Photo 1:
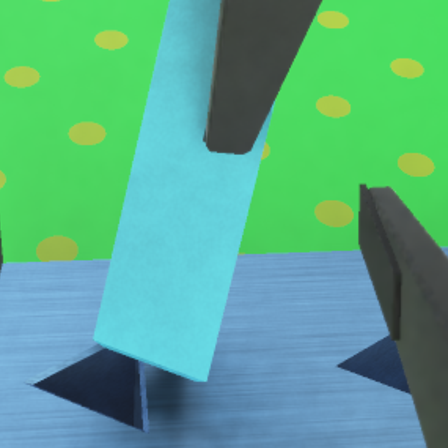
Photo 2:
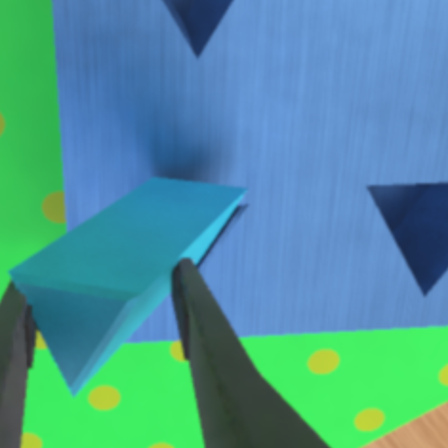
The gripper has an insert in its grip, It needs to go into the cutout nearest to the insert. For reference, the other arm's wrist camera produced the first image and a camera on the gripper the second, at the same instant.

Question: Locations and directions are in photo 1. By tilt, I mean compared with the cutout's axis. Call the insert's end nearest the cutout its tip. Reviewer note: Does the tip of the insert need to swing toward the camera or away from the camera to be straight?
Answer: The tip needs to swing 26° away from the camera.

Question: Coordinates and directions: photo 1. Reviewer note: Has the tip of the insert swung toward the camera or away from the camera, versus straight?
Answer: The tip has swung 26° toward the camera.

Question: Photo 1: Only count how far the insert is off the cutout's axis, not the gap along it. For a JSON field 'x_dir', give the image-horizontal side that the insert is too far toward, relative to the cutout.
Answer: right

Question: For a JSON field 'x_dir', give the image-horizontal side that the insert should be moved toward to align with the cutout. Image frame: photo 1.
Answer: left

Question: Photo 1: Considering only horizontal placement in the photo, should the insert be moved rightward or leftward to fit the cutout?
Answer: It should be moved leftward.

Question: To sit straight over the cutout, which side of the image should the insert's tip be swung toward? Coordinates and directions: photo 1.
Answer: Right

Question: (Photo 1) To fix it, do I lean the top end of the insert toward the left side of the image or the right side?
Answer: Left side
